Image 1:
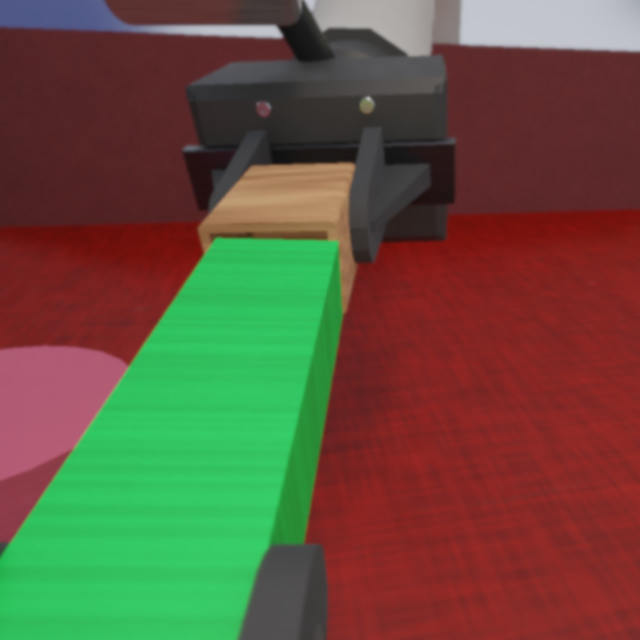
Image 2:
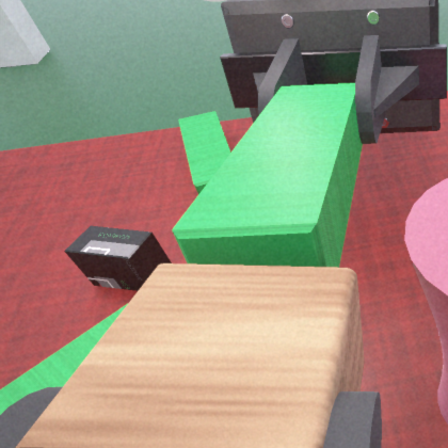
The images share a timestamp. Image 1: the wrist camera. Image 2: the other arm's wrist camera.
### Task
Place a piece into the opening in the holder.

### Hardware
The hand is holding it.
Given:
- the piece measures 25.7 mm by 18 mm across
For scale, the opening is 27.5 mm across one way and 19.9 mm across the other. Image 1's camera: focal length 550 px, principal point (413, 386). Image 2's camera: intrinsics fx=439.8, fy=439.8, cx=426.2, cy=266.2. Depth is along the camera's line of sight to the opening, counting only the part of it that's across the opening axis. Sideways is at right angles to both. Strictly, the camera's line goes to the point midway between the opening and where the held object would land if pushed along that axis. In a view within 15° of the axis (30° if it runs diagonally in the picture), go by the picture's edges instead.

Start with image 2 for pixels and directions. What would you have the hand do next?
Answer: Roll the piece 4° counterclockwise, as seen from its tail end. Move the piece 5.6 mm right and 1.0 mm away from the camera. Then push it straight in.
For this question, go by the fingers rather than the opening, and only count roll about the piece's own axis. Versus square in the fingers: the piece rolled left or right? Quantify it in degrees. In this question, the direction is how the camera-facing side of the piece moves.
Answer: 0°
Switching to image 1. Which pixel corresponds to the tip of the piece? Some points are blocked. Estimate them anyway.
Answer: (283, 276)
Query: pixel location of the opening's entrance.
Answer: (275, 271)
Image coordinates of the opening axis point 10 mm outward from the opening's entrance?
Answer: (266, 291)
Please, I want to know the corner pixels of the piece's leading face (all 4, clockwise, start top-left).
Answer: (224, 241), (333, 243), (337, 307), (236, 305)
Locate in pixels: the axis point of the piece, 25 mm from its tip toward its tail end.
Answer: (260, 336)
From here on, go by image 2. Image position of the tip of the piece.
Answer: (256, 270)
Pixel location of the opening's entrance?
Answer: (269, 320)
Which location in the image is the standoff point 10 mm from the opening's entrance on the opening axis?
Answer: (284, 283)
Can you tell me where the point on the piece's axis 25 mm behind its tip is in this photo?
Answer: (284, 204)
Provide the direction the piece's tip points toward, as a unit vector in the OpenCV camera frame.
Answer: [0.04, 0.61, -0.79]
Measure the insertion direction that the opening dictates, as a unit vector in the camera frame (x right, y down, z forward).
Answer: [0.00, 0.61, -0.79]
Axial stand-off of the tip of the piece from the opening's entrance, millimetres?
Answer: 9.6 mm
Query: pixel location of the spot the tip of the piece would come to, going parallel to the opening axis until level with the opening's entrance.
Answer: (239, 305)
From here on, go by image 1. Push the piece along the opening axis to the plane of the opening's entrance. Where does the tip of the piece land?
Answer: (291, 257)
